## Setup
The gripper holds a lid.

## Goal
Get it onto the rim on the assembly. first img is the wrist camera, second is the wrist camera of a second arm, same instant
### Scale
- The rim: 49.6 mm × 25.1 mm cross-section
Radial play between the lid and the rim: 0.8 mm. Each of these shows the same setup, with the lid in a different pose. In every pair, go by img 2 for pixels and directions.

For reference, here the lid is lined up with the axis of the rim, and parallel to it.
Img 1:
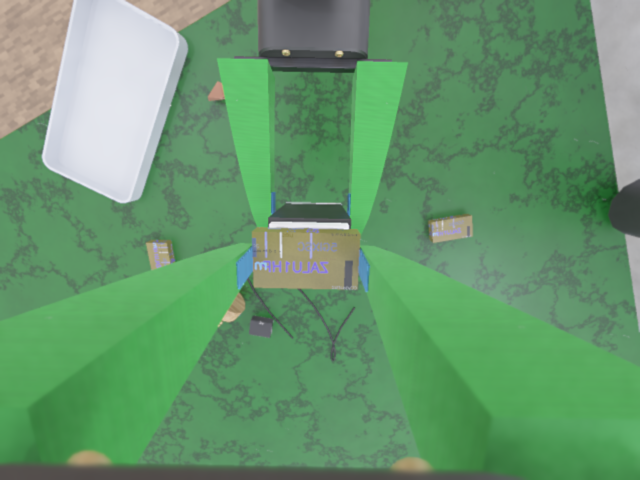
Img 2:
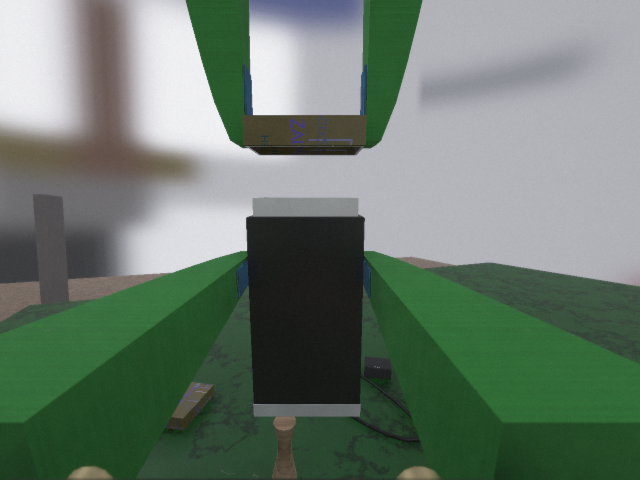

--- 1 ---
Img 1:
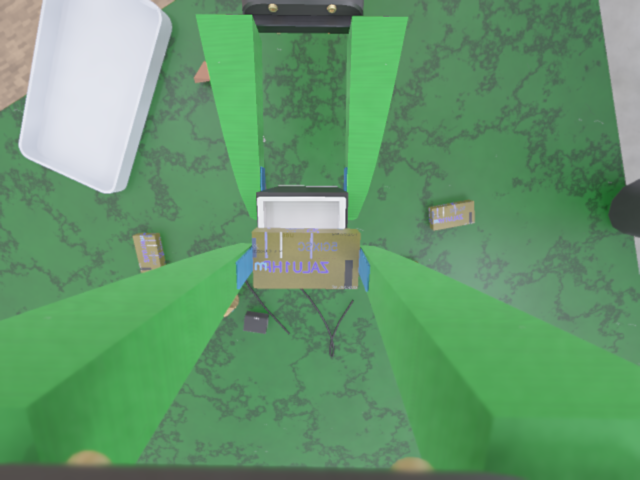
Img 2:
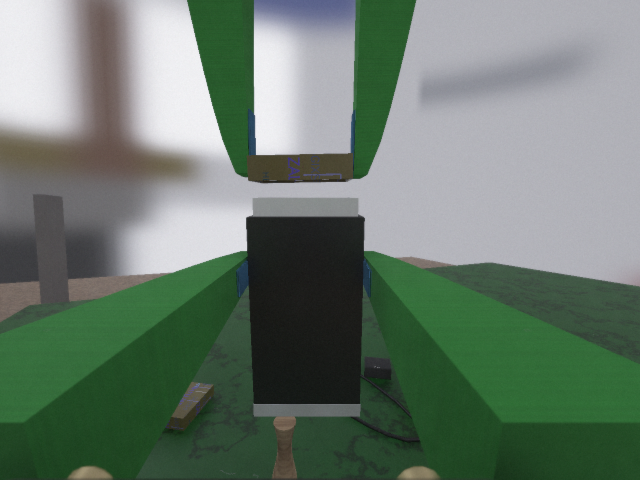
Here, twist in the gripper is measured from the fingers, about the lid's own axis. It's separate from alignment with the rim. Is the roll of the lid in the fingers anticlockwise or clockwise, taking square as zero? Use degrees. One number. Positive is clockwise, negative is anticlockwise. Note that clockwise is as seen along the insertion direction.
0
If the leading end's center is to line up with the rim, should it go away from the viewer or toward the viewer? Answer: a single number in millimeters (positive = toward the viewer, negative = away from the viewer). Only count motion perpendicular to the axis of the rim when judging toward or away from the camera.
17.8
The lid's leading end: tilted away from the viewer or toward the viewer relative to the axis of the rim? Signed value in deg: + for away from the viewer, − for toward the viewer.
0
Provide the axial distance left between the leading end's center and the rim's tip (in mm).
9.0 mm

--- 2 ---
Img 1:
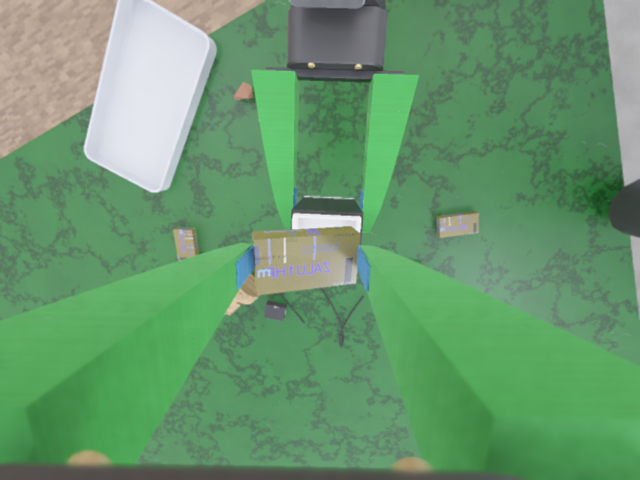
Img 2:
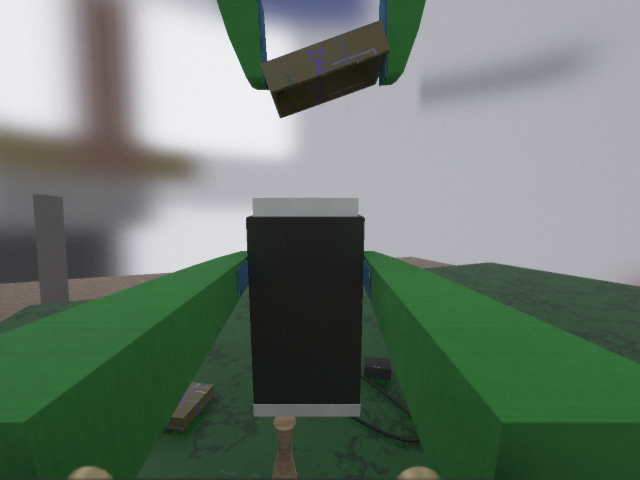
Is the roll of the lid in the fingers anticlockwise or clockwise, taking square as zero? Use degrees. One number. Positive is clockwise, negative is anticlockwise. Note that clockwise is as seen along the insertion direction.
1
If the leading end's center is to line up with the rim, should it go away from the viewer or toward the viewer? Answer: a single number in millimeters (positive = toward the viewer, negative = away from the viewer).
-0.3
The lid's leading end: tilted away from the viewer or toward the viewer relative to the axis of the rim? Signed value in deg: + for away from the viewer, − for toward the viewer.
-5
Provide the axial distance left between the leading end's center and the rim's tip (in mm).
51.9 mm

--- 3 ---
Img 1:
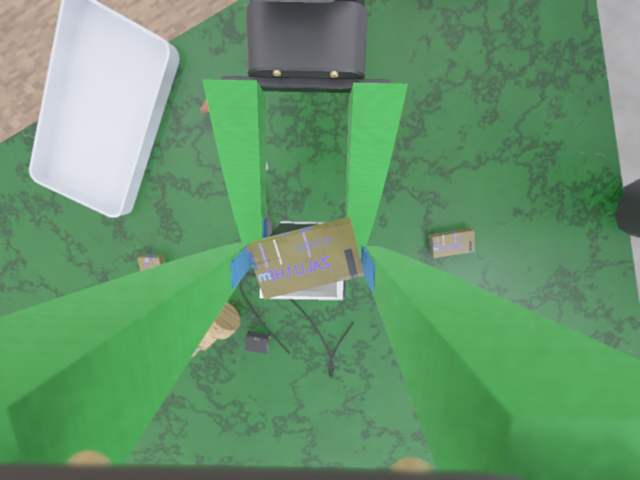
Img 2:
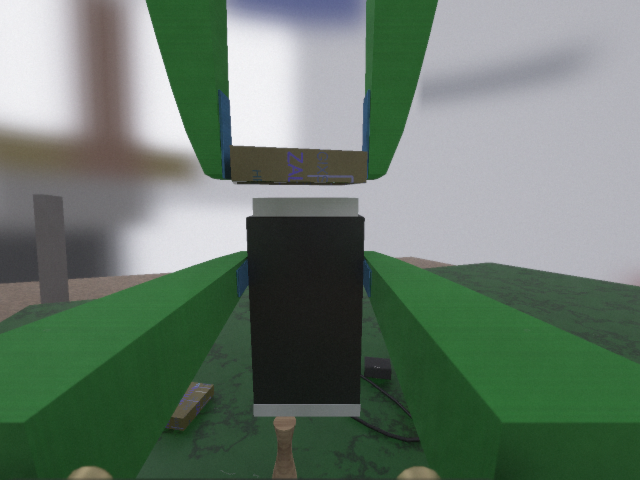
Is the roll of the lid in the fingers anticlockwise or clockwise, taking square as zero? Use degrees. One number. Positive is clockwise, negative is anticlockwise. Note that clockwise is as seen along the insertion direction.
-16
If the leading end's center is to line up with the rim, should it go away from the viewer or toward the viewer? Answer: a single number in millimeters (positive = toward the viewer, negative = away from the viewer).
-17.0
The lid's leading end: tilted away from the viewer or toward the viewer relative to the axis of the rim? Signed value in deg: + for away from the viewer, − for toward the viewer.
0
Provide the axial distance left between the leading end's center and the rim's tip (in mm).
6.2 mm

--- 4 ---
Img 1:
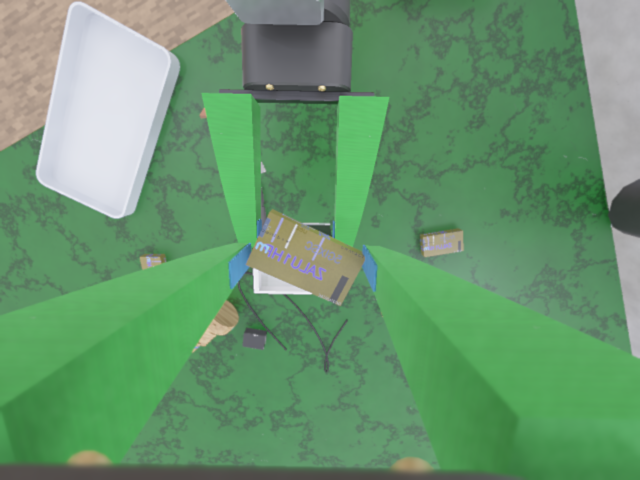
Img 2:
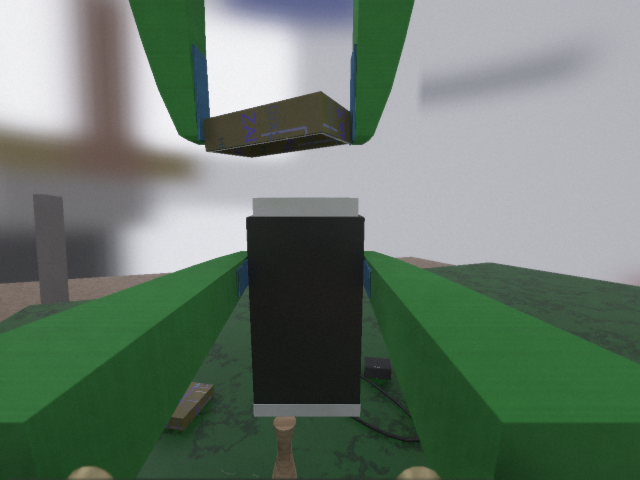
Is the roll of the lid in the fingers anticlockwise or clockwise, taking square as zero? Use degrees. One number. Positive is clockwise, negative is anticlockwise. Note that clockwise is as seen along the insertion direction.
25
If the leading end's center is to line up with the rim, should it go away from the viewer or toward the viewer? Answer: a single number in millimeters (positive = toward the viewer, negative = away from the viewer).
-19.7
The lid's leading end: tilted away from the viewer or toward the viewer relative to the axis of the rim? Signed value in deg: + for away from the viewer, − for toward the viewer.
0
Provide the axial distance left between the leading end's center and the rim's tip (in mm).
21.1 mm
